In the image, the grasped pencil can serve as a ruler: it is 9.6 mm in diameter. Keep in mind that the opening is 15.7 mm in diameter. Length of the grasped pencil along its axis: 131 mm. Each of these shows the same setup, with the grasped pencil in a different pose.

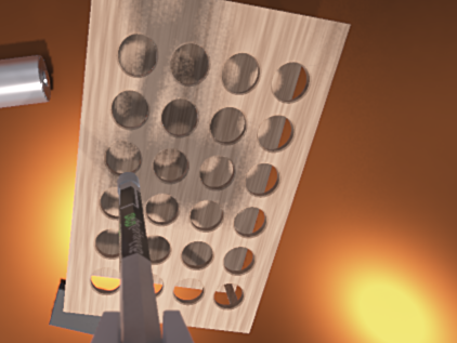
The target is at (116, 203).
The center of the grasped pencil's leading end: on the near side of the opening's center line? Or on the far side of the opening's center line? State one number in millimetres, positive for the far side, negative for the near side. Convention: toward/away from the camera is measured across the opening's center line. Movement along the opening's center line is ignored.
-12.1

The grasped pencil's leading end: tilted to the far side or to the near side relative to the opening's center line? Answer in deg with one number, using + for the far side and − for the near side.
0

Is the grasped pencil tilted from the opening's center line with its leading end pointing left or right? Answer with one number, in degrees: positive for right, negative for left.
-3

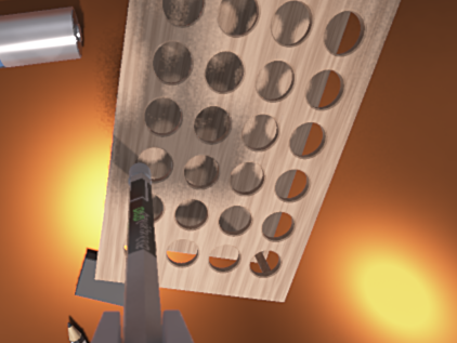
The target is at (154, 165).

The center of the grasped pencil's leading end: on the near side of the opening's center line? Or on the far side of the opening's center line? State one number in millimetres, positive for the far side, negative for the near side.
2.4

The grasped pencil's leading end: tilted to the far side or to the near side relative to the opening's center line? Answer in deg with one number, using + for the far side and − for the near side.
0

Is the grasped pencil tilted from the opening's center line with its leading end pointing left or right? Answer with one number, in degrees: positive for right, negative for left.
0

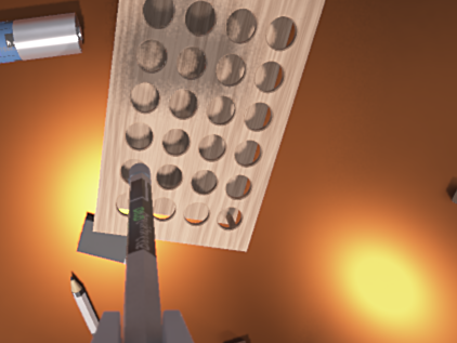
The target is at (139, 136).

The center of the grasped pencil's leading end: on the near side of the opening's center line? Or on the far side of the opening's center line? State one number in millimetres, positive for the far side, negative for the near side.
0.0

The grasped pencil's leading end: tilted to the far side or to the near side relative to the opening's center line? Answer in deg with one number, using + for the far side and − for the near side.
0

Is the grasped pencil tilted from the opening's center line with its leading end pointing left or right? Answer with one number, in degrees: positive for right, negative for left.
0

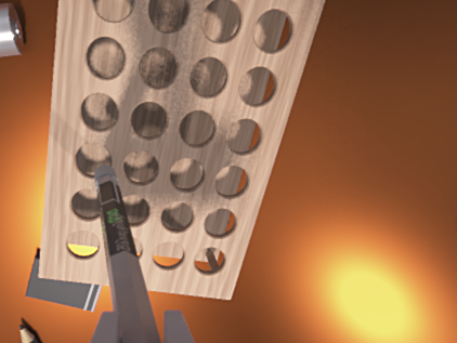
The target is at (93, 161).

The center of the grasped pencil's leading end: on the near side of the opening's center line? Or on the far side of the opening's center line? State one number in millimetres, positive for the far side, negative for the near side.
4.1

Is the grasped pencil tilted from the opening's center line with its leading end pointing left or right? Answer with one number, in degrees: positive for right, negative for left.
-6

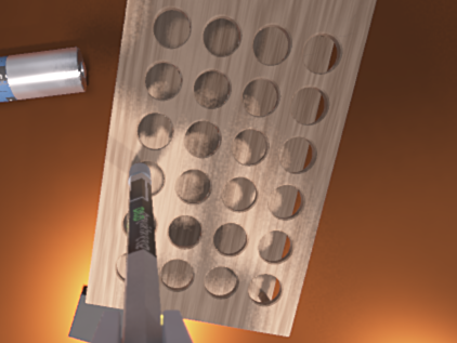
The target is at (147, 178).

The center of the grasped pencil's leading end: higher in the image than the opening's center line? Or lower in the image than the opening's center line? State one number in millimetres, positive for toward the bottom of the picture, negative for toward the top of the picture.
-3.1

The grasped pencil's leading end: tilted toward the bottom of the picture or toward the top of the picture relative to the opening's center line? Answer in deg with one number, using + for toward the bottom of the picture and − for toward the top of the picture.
-15

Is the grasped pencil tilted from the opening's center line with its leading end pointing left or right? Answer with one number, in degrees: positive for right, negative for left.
-3

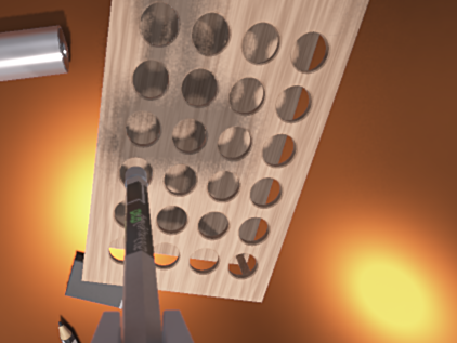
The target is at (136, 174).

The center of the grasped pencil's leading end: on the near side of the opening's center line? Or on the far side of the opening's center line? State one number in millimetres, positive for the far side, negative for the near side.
-3.6

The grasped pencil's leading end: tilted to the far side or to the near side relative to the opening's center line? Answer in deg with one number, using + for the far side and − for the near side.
1

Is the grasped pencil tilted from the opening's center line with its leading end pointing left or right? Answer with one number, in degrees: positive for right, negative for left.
-1

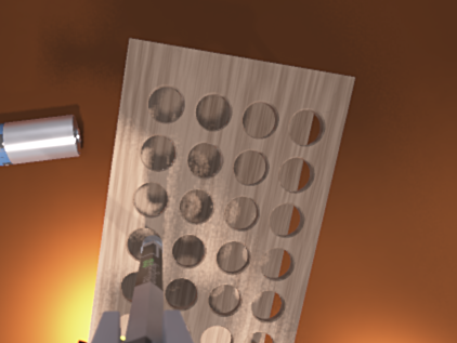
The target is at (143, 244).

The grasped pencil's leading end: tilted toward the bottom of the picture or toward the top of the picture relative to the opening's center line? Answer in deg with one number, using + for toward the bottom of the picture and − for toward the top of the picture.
0

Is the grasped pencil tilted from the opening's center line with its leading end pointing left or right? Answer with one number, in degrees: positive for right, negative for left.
3

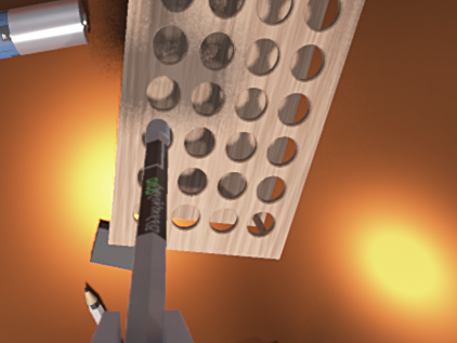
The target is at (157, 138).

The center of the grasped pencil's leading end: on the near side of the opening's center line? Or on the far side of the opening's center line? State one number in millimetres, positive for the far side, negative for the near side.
-13.8

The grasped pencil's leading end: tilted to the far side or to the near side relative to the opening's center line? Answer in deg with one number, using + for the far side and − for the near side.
-7

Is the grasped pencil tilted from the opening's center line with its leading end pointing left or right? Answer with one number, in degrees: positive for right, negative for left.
5
